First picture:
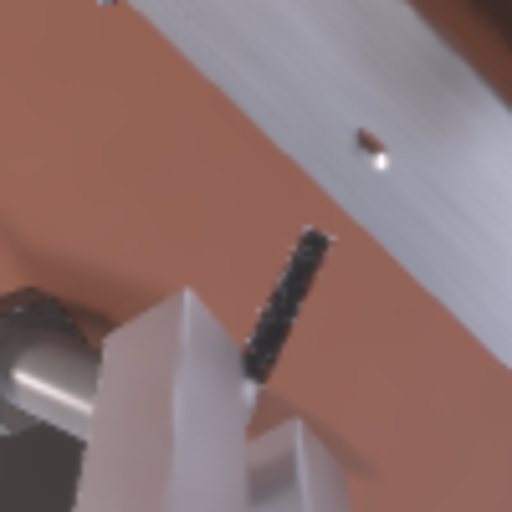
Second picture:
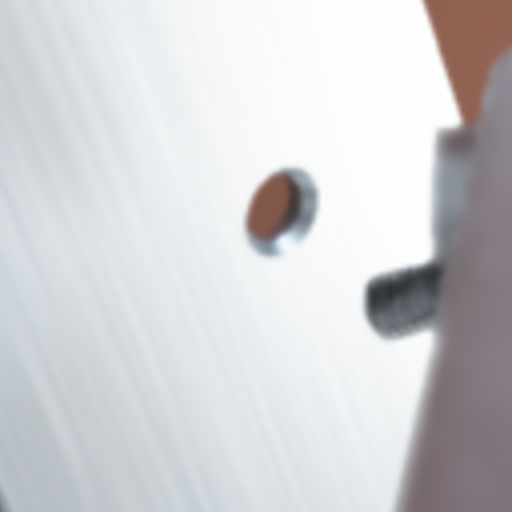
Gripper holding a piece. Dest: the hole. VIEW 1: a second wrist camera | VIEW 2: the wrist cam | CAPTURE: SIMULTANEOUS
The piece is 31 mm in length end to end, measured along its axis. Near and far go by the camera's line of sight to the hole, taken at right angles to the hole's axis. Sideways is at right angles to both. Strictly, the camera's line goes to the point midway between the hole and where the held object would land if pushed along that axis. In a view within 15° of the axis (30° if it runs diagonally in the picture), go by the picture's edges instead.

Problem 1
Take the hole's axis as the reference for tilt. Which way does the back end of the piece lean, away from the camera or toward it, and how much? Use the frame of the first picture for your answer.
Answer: Away from the camera, 28.3 degrees.

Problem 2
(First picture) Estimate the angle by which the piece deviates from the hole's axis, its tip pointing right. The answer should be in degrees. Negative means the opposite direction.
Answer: -13.6

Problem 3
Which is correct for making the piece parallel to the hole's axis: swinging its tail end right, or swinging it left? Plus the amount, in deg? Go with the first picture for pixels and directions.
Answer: left, 13.6°

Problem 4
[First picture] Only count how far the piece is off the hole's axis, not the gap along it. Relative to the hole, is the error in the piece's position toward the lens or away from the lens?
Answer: Toward the lens

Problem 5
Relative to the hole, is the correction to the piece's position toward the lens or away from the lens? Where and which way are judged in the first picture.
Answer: Away from the lens

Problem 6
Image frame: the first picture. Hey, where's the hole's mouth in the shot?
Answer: (367, 147)

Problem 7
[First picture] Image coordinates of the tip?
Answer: (319, 231)

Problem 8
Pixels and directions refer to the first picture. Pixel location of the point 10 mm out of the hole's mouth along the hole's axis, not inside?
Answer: (315, 211)

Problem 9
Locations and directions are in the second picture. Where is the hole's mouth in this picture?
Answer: (282, 212)

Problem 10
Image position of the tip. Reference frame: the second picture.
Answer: (382, 307)

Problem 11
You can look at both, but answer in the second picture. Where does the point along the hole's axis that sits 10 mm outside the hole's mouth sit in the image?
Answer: (394, 264)

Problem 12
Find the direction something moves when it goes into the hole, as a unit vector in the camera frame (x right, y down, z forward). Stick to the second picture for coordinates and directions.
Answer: [-0.74, -0.22, 0.64]

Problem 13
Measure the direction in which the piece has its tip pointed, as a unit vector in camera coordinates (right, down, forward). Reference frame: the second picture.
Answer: [-0.83, 0.29, 0.48]

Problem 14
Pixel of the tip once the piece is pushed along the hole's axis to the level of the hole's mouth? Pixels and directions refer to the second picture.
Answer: (232, 235)

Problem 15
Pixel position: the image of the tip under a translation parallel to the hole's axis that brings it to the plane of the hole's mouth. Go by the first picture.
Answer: (389, 144)
